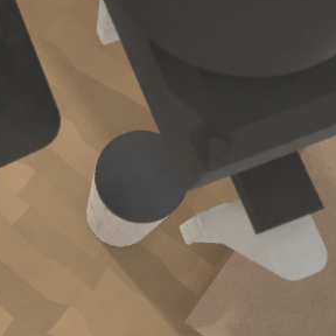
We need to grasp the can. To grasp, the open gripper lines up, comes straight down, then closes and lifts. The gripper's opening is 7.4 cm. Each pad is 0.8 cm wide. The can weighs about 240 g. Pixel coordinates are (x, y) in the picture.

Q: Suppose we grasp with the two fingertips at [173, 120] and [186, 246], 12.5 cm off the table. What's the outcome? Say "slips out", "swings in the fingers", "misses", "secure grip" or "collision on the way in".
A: slips out
